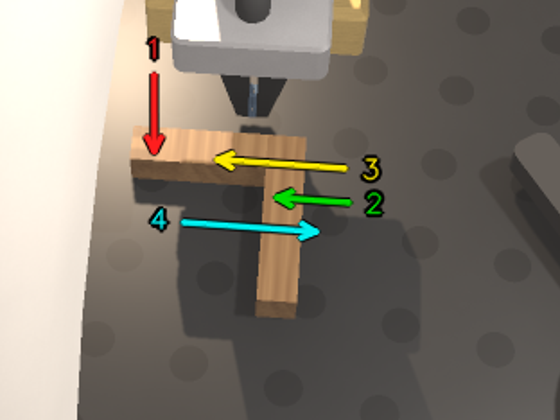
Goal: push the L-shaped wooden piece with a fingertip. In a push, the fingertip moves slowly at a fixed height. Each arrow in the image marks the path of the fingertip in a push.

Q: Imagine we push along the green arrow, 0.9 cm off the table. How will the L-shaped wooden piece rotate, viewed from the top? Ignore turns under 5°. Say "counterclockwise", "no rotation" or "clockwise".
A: no rotation
